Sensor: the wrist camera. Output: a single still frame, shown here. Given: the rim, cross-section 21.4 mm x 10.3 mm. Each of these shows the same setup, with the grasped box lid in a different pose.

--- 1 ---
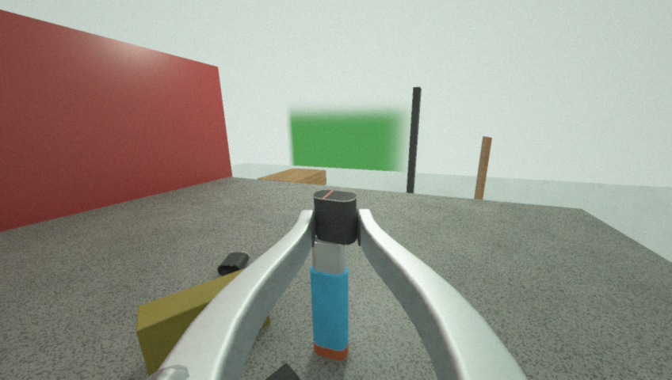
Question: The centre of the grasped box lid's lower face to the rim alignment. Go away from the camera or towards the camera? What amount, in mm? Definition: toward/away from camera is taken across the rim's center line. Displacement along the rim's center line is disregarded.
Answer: away, 4 mm

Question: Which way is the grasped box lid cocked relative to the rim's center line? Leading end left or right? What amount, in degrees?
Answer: right, 1°

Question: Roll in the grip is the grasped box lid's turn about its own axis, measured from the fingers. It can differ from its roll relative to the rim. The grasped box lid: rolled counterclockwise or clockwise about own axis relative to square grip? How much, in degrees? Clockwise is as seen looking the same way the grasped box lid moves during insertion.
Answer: clockwise, 23°

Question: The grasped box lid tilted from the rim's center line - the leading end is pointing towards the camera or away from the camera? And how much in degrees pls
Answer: away, 5°
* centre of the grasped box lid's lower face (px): (336, 237)

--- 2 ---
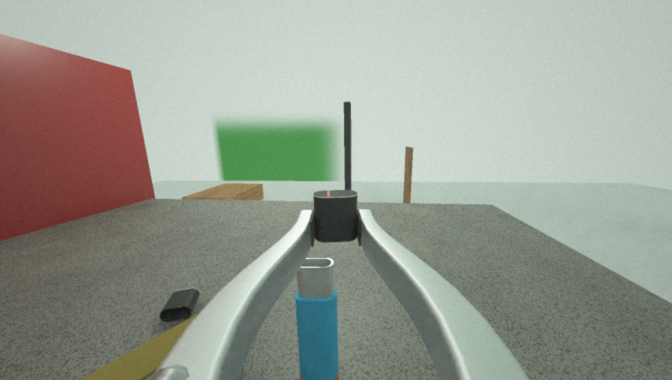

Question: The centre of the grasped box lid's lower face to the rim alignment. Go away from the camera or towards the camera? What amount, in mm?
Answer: towards, 6 mm

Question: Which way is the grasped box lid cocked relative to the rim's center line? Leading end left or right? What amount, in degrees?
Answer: 0°

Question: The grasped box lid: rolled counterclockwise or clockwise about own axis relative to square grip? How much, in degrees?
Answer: counterclockwise, 2°

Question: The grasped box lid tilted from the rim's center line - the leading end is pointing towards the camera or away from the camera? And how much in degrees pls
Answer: away, 2°
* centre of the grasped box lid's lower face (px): (336, 237)

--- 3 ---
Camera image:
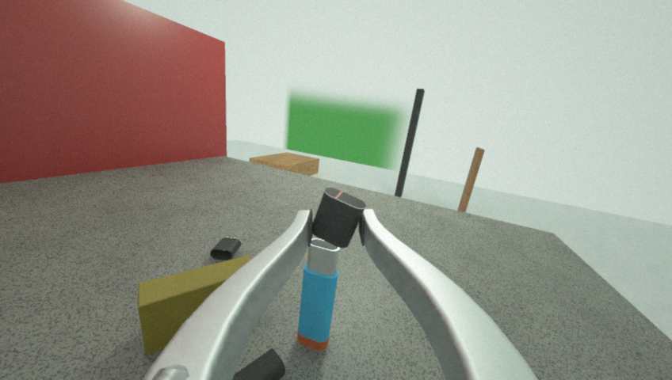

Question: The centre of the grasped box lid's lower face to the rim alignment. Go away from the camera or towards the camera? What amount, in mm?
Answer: away, 15 mm

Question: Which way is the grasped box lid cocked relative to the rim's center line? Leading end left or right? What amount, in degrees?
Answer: left, 13°

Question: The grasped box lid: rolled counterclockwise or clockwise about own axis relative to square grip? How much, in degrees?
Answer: clockwise, 18°

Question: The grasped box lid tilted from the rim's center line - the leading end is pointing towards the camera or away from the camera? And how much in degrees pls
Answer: away, 4°
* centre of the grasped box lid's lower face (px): (329, 236)

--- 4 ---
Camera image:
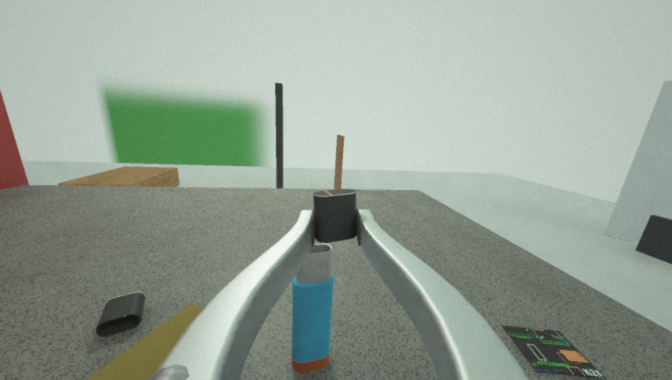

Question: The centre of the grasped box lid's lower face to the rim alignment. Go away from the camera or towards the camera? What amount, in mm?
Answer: towards, 3 mm

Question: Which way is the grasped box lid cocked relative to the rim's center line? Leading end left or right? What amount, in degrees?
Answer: right, 5°

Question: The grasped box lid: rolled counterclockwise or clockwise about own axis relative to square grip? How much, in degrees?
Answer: counterclockwise, 18°

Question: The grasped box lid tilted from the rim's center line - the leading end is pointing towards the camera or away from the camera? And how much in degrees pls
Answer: towards, 4°
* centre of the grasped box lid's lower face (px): (336, 236)

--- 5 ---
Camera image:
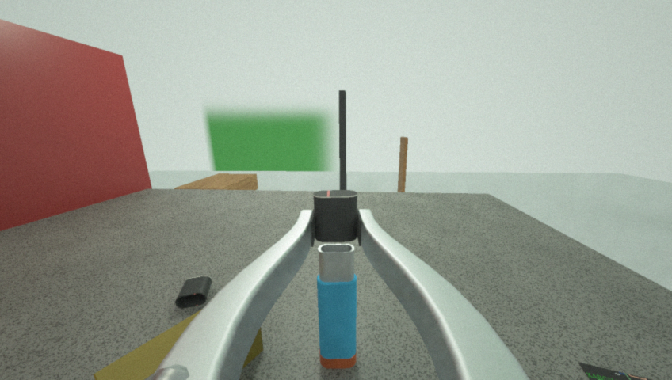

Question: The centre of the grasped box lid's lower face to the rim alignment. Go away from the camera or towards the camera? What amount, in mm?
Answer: 0 mm

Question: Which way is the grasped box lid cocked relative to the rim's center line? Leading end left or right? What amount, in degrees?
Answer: 0°

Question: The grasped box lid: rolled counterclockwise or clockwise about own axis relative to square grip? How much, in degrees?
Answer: 0°

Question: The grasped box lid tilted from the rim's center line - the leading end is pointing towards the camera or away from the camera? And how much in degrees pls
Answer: 0°
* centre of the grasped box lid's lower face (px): (336, 237)

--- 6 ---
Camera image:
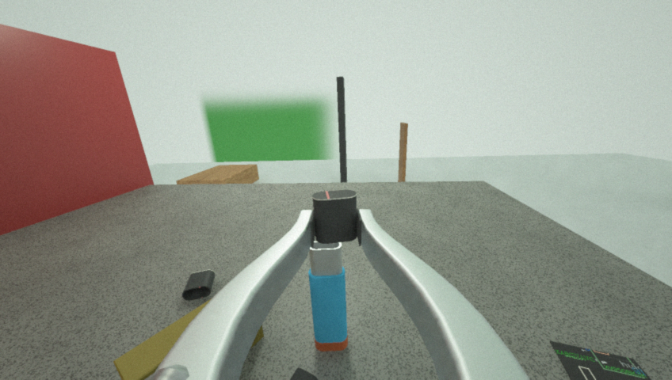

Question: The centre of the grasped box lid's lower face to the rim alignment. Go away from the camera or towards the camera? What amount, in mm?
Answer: away, 11 mm

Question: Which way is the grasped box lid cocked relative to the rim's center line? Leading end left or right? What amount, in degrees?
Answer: 0°

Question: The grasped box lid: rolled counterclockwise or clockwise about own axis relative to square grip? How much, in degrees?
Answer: counterclockwise, 7°

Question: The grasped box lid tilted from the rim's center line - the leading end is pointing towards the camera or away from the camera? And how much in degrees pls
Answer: 0°
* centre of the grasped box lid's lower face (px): (336, 237)

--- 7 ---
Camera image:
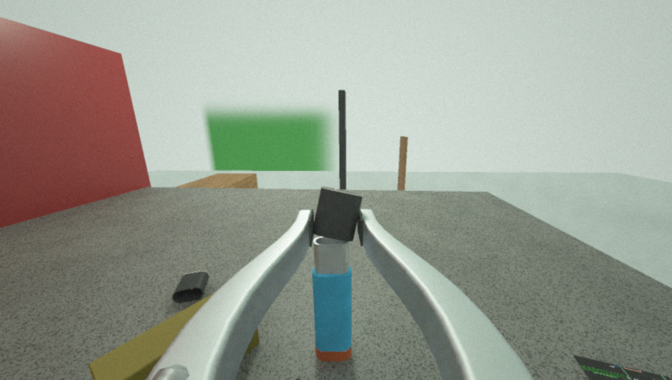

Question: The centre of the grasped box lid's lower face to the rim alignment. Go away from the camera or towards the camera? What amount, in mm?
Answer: away, 3 mm

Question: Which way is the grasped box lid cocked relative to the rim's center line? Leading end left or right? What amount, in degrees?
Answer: left, 13°

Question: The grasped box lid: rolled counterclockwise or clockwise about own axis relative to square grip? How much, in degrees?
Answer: counterclockwise, 1°

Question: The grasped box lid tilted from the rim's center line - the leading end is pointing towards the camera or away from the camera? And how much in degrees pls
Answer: towards, 12°
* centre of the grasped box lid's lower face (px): (332, 235)

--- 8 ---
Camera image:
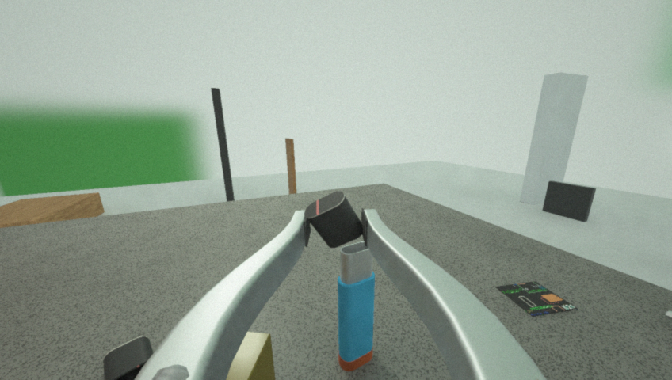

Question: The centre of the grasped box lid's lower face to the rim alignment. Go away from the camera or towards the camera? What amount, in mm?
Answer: towards, 1 mm

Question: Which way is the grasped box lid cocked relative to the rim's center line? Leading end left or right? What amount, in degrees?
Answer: right, 25°

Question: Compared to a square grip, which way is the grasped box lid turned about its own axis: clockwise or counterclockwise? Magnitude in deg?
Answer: counterclockwise, 5°

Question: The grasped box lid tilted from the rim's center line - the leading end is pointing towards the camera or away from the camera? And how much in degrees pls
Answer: away, 21°
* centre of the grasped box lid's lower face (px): (345, 235)
